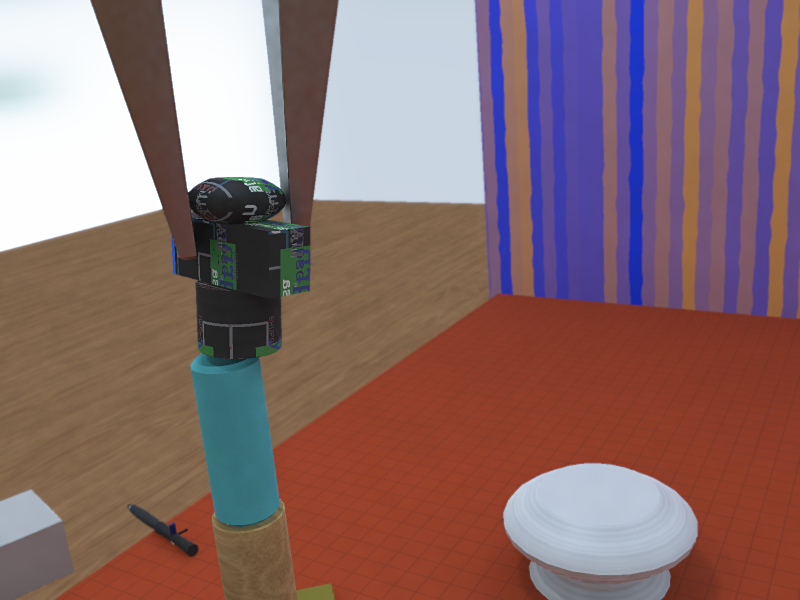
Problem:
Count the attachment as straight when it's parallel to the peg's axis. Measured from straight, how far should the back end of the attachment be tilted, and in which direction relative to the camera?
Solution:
2°, toward the camera
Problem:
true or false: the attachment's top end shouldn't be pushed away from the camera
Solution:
true
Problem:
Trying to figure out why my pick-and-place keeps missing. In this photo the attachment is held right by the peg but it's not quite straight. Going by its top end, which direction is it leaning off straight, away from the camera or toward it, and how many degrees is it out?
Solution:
Away from the camera, 2°
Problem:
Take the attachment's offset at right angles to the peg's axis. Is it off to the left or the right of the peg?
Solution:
right
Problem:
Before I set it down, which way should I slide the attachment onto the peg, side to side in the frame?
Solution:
Left
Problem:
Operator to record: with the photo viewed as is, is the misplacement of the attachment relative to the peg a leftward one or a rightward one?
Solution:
Rightward
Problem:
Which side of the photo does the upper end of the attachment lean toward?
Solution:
The right.
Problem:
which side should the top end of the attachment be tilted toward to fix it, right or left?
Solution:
left
